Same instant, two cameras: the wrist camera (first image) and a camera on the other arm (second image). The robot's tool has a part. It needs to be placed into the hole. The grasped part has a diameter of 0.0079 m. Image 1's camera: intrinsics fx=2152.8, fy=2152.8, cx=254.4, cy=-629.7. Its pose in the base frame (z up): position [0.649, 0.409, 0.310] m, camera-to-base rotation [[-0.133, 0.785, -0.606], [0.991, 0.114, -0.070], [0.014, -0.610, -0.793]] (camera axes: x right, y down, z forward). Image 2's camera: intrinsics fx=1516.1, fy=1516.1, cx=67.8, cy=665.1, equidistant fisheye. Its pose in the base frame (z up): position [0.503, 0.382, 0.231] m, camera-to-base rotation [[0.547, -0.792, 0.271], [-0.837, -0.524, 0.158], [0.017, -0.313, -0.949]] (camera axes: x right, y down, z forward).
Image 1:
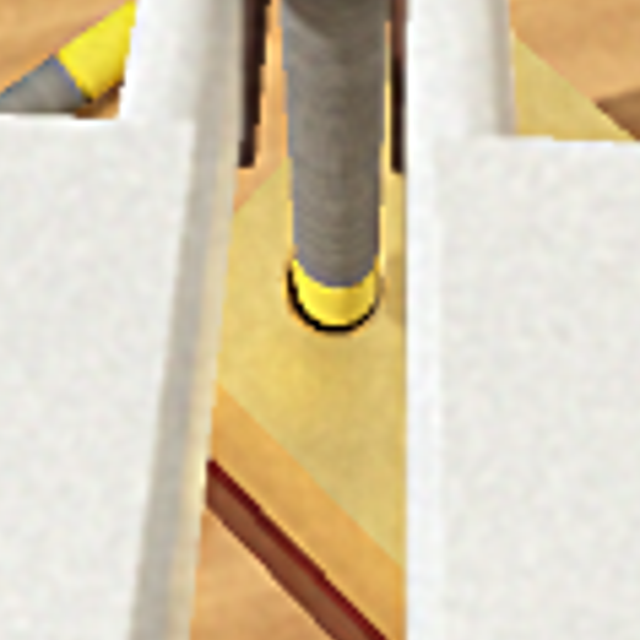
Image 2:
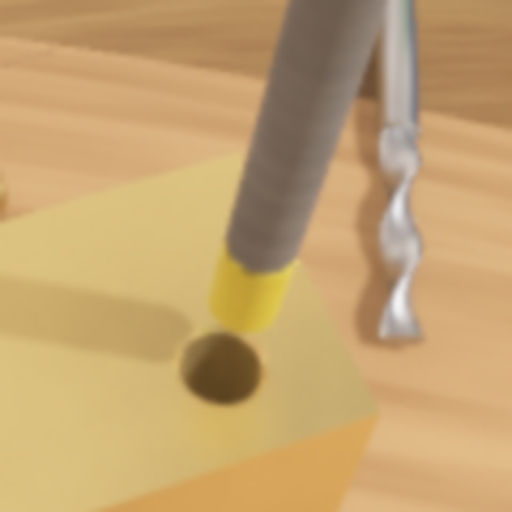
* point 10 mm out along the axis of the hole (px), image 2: (231, 320)
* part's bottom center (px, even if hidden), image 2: (241, 307)
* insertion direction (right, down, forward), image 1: [-0.01, 0.61, 0.79]
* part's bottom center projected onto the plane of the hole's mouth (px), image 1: (333, 309)

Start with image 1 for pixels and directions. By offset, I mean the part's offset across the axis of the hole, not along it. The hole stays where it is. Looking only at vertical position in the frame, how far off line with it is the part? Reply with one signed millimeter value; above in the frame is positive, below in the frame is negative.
-2.7 mm

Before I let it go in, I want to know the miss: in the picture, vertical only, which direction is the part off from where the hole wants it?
Down
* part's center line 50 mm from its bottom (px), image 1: (335, 111)

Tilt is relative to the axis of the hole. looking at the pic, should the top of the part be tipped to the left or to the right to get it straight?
right

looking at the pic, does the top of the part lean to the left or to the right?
left
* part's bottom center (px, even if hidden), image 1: (337, 285)
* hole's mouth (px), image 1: (335, 281)
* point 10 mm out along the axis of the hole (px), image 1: (339, 254)
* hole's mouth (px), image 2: (221, 365)
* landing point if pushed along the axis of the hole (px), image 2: (232, 348)
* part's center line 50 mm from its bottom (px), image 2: (334, 12)

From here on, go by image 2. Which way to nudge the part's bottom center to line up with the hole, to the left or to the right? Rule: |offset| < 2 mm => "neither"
neither

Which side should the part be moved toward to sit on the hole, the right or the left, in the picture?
left

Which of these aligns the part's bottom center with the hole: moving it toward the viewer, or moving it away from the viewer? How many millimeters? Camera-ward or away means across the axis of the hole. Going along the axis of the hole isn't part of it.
toward, 2.6 mm

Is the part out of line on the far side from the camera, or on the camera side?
On the far side from the camera, 2.6 mm.
